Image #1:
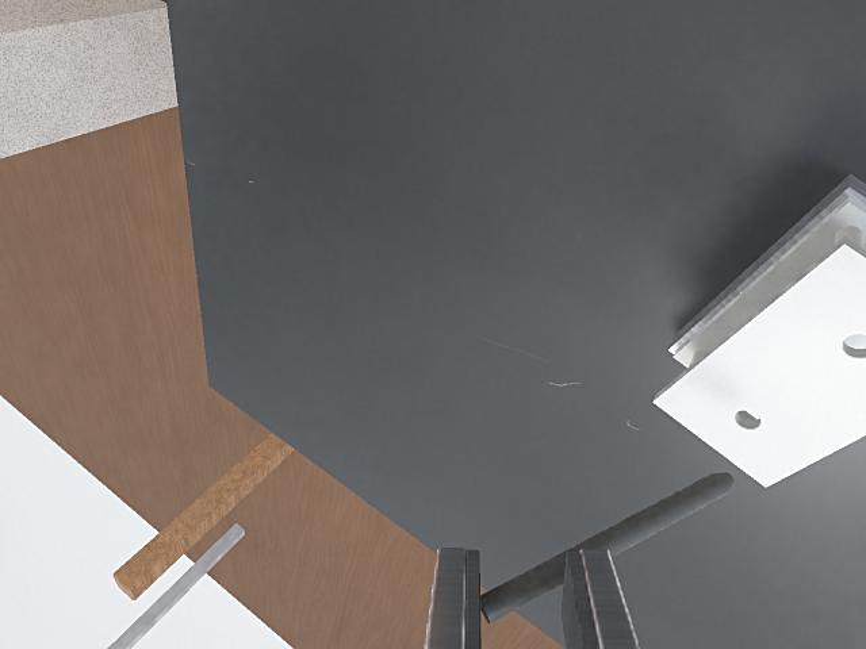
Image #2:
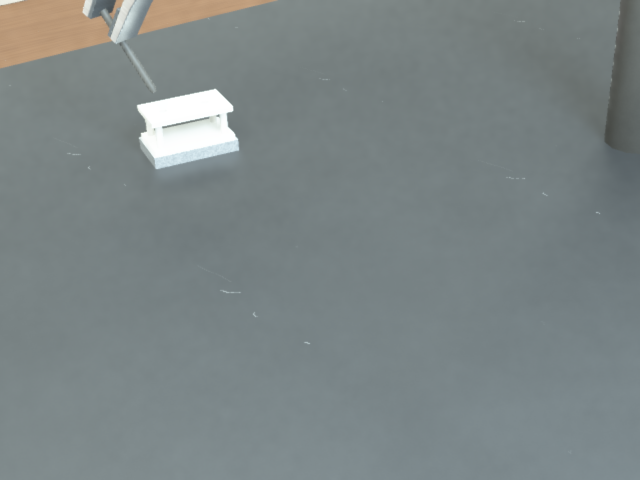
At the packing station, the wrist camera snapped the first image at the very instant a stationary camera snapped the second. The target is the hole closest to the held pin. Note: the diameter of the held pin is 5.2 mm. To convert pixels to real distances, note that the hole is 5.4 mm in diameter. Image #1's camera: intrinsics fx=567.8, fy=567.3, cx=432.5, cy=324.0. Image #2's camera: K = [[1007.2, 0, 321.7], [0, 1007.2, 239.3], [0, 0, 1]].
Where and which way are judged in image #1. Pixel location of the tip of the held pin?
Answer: (728, 478)
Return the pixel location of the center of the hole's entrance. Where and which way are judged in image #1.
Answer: (747, 420)
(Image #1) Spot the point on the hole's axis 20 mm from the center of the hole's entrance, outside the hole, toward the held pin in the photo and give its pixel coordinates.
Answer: (732, 479)
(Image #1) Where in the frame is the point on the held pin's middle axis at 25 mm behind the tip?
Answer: (637, 527)
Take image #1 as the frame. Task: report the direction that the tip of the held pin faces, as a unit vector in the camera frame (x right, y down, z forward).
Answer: [0.90, -0.35, 0.26]
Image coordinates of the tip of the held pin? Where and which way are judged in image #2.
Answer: (154, 92)
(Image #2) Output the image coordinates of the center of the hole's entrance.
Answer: (162, 110)
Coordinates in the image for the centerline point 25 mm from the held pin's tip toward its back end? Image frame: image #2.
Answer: (133, 59)
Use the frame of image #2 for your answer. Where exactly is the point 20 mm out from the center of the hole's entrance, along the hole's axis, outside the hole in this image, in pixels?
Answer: (159, 83)
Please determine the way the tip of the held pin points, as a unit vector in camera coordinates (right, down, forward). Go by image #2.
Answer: [0.52, 0.83, 0.19]
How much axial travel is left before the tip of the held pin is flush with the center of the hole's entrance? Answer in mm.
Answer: 15.1 mm
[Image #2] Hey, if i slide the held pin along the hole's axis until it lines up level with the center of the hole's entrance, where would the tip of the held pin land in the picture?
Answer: (157, 113)
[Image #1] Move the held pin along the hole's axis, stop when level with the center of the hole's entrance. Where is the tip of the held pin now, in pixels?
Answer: (740, 434)
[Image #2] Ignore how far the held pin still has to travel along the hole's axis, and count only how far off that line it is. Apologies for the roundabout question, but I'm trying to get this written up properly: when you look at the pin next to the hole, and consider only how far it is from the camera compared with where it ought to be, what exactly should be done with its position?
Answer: Move it farther from the camera
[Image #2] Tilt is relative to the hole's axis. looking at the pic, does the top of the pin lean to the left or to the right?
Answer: left
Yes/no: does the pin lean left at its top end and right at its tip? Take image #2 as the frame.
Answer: yes
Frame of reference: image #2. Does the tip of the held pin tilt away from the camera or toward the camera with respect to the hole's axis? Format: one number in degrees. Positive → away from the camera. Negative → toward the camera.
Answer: -23
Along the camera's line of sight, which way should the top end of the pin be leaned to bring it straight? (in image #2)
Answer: Toward the camera
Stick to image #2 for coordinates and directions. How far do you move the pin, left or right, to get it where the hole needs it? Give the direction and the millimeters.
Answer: 4.0 mm right
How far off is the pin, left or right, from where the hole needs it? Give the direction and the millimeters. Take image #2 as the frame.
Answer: 4.0 mm left
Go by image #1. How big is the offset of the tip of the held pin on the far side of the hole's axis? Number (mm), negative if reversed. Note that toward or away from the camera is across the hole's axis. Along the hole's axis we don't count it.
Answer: 5.0
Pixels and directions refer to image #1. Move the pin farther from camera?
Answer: No
